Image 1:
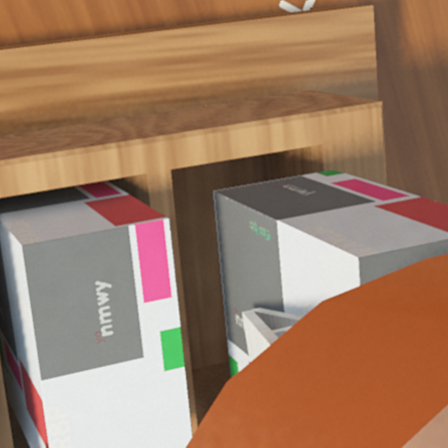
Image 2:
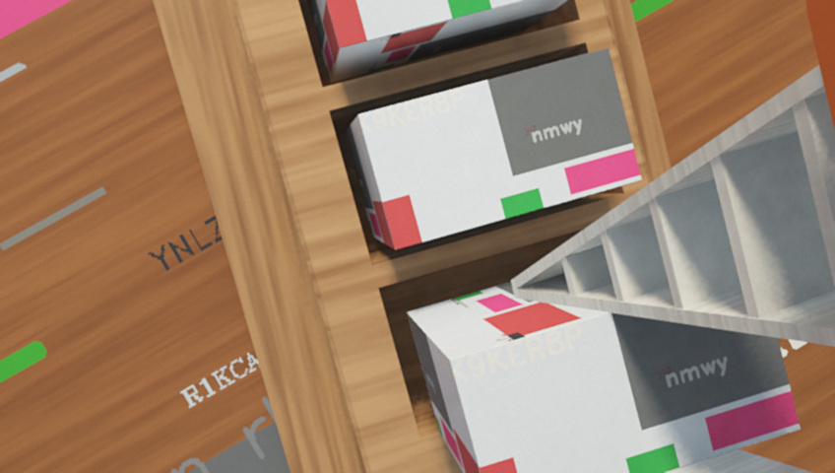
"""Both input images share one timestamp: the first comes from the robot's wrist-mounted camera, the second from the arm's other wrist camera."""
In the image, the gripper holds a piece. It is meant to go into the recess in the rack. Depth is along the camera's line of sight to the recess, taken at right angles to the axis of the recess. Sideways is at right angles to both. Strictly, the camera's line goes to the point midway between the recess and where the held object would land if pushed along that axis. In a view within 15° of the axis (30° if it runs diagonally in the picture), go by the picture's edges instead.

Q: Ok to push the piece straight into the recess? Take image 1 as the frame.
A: Yes. It's lined up and straight, so guide it straight in.
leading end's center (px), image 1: (284, 299)
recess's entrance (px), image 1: (259, 289)
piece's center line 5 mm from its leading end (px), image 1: (294, 305)
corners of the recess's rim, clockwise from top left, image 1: (170, 169), (322, 144), (339, 396), (198, 432)
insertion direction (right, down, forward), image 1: [-0.33, -0.19, 0.92]
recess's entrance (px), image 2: (525, 325)
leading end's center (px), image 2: (537, 338)
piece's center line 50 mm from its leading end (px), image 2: (613, 385)
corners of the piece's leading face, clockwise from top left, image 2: (406, 312), (633, 246), (663, 364), (440, 432)
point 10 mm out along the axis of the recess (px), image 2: (536, 332)
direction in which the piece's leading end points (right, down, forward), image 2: [-0.12, -0.05, 0.99]
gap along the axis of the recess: 9 mm
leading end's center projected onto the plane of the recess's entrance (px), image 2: (527, 332)
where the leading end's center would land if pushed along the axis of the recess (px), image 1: (266, 288)
